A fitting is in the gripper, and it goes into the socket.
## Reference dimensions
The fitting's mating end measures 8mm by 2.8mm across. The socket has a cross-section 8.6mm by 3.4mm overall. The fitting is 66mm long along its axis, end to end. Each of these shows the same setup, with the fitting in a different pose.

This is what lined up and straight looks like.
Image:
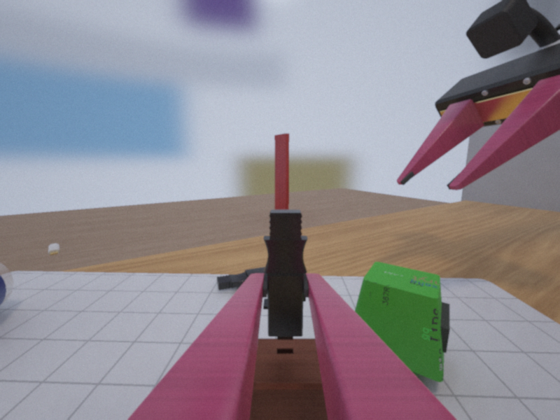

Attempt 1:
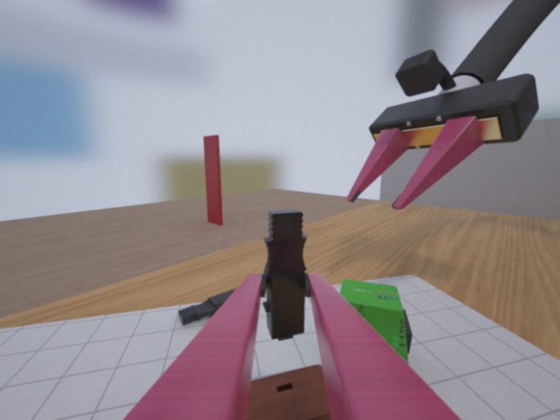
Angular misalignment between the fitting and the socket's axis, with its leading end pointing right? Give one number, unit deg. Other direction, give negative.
0.0

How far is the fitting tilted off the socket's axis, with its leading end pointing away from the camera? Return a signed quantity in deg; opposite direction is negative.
0.1

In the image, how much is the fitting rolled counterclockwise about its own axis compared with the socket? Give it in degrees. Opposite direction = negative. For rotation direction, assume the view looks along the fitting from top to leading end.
0.0

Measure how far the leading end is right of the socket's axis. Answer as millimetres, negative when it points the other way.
0.1

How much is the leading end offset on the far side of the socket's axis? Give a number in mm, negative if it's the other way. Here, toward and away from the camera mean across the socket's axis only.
0.0

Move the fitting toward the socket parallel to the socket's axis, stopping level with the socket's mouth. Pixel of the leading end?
[284, 387]

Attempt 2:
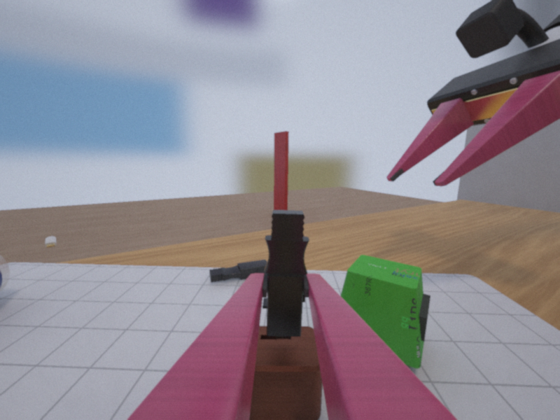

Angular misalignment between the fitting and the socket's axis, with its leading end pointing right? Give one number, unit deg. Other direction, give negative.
-1.2

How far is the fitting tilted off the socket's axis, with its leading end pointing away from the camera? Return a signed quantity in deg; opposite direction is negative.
0.8

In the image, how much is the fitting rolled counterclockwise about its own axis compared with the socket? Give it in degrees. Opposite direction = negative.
0.0

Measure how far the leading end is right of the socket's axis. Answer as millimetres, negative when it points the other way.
7.6

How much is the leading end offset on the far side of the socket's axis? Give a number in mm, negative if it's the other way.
-5.7

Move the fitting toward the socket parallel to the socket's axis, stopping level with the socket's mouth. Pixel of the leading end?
[283, 344]
